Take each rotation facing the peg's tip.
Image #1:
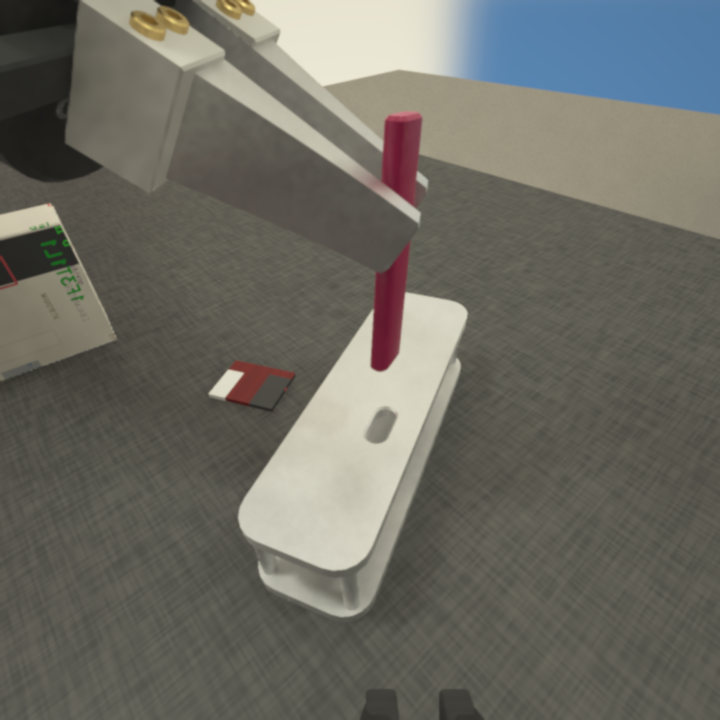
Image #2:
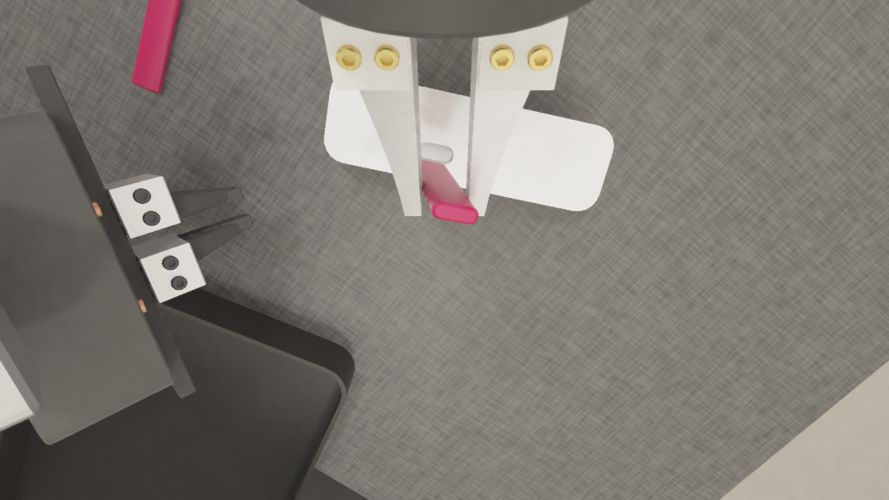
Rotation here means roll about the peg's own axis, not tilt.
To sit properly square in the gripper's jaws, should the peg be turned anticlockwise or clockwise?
Clockwise
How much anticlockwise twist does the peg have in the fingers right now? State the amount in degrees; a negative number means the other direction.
13.7
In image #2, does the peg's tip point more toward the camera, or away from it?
Away
